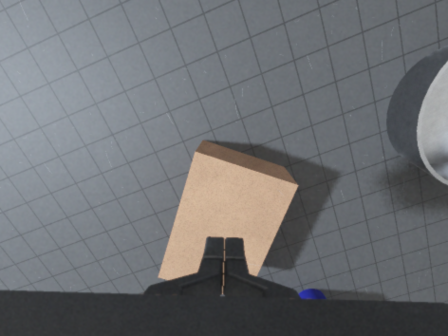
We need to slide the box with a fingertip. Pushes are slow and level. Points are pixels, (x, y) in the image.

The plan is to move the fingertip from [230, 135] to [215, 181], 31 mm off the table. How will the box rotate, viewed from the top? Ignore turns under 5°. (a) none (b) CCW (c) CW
b
